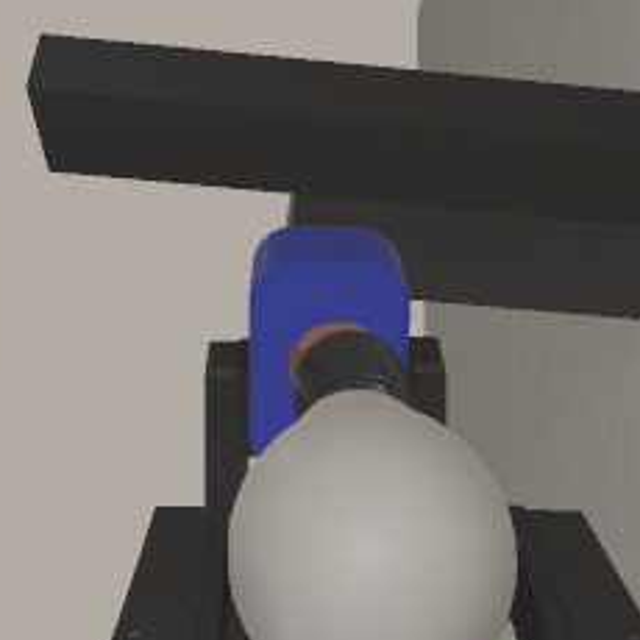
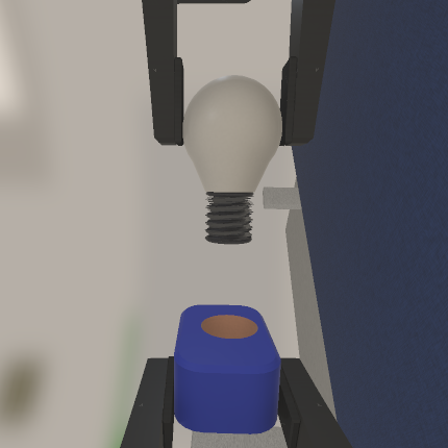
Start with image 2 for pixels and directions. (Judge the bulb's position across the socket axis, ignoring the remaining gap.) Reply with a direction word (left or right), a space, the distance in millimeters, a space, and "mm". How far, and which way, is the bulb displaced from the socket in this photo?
left 1.1 mm
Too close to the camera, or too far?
Too far.
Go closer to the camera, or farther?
Closer.
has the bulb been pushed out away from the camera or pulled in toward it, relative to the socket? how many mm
pushed out away from the camera, 14.2 mm
